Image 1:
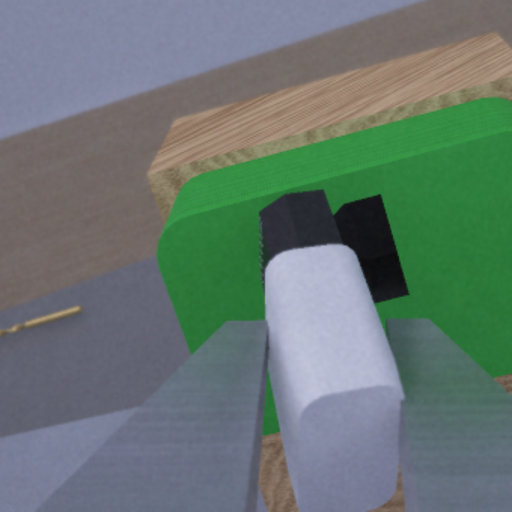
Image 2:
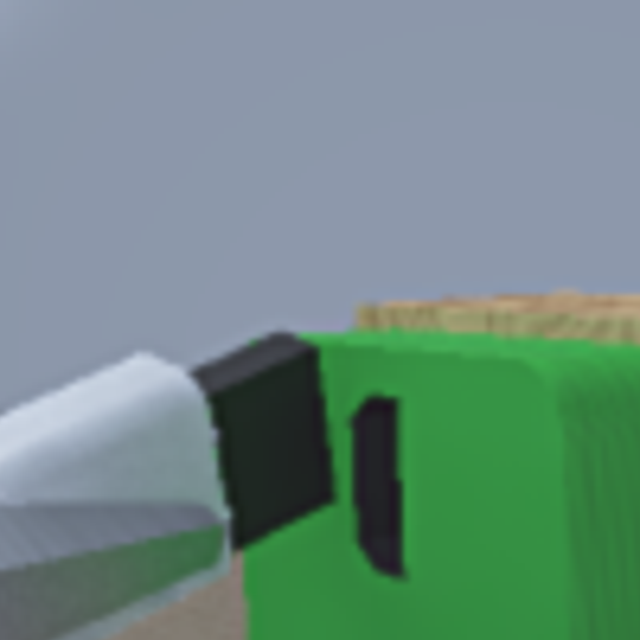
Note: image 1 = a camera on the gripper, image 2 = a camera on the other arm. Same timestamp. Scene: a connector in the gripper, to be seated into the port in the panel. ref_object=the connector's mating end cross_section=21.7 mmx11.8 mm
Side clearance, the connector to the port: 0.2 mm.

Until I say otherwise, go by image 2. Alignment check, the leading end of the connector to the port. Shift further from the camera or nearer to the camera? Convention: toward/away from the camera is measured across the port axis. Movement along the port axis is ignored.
nearer
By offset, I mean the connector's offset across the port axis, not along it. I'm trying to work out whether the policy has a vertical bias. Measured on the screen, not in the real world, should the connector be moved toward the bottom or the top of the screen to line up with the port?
Bottom
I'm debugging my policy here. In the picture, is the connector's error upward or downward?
Upward
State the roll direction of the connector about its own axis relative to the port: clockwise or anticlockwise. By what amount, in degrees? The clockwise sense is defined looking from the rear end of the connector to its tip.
clockwise, 15°
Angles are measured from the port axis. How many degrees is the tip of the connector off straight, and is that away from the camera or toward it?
6°, away from the camera
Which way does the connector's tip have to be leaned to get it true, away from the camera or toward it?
Toward
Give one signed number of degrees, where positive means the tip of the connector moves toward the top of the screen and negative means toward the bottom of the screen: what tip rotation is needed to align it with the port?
-17
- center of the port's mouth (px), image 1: (365, 253)
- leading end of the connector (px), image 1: (291, 239)
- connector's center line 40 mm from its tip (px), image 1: (340, 421)
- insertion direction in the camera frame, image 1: [-0.02, -0.25, 0.97]
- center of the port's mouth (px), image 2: (376, 484)
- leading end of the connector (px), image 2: (299, 409)
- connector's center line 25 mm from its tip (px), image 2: (137, 487)
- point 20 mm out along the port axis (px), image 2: (227, 501)
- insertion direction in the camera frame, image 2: [0.83, -0.09, 0.55]
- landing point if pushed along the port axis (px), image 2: (326, 407)
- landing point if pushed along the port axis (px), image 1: (291, 229)
